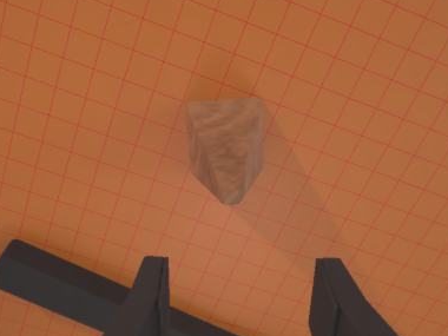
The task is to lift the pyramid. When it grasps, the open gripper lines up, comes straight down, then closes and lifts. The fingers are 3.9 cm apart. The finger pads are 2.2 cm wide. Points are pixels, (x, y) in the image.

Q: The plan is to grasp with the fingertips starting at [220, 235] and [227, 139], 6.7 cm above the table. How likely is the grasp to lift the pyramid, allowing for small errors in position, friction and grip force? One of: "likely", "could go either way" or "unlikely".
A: could go either way
